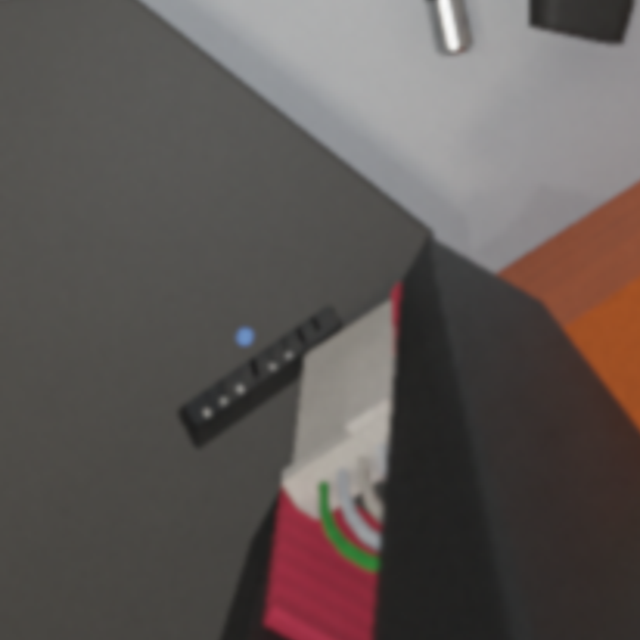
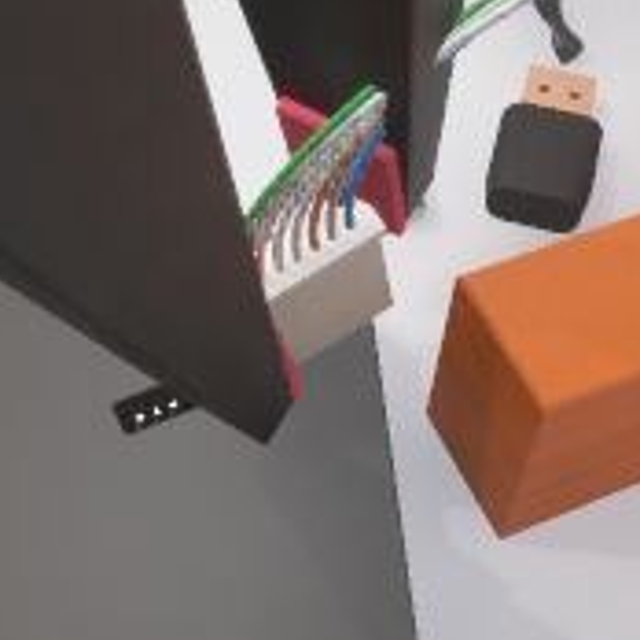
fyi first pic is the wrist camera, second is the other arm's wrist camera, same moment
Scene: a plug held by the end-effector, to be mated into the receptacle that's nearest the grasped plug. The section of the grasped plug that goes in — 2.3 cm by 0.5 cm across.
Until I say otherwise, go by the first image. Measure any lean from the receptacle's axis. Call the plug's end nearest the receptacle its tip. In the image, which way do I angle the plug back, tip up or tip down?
Tip down
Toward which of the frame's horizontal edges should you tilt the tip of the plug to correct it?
Toward the bottom edge
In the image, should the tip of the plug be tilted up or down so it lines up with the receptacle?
down
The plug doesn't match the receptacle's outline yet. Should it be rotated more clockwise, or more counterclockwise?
It should be rotated more clockwise.
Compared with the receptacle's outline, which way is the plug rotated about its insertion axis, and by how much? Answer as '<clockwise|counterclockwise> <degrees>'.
counterclockwise 3
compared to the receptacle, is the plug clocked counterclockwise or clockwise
counterclockwise
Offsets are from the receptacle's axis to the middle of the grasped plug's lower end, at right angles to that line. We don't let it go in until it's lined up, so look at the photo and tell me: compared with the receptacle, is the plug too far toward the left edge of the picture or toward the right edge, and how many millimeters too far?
Toward the right edge, 15.5 mm
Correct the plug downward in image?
Yes
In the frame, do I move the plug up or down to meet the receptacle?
down
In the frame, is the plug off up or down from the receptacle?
up
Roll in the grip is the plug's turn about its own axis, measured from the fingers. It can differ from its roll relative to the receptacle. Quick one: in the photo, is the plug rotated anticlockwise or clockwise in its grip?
It's rotated clockwise in its grip.
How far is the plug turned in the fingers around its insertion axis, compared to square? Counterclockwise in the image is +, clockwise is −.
-27°
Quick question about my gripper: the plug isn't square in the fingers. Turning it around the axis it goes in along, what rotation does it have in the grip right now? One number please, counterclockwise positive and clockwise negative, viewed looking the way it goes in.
-27°
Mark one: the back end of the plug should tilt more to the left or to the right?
right
